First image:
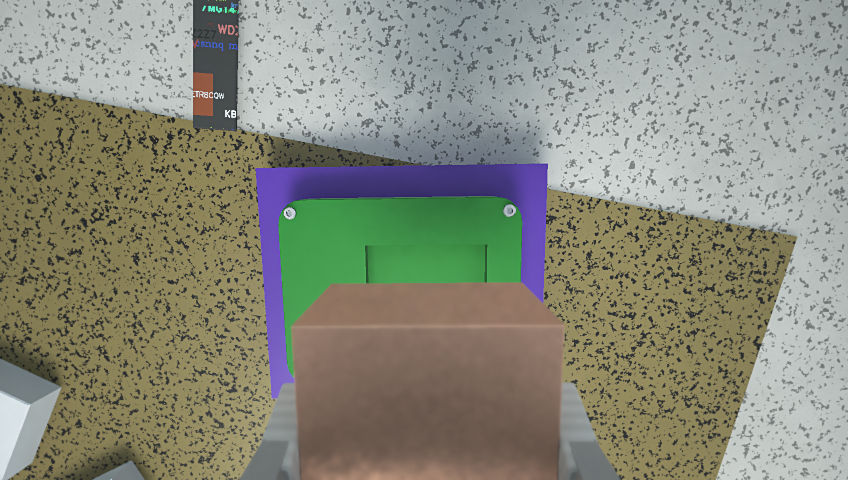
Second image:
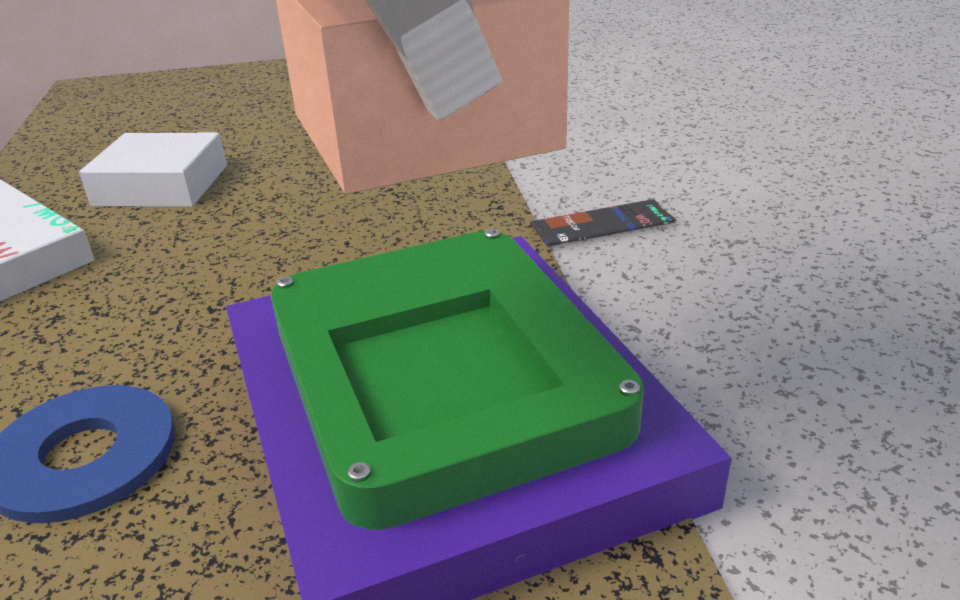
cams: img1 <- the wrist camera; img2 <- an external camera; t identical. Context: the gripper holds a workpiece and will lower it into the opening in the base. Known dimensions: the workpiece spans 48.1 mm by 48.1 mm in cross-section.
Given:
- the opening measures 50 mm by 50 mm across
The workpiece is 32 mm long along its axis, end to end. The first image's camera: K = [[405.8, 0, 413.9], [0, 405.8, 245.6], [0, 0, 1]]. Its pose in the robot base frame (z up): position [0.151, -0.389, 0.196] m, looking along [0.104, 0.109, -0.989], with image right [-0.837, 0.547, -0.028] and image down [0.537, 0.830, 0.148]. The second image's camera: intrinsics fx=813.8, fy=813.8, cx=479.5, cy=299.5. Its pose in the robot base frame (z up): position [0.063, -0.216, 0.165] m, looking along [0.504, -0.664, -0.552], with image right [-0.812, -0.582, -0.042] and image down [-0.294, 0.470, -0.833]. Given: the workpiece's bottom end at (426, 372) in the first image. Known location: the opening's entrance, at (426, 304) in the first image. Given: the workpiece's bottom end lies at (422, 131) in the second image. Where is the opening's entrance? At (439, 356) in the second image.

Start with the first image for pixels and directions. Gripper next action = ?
It's lined up and straight, so guide it straight in.
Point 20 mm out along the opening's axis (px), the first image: (426, 319)
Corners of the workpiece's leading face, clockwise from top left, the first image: (331, 283), (521, 281), (517, 456), (339, 455)
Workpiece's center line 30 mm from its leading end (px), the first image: (427, 444)
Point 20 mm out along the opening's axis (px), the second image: (434, 294)
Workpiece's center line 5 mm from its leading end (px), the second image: (420, 109)
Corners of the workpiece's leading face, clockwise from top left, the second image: (295, 115), (481, 82), (566, 149), (345, 195)
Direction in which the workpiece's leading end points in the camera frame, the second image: [0.04, 0.83, 0.55]
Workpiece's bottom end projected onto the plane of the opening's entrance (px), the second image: (441, 355)
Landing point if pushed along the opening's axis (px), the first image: (426, 302)
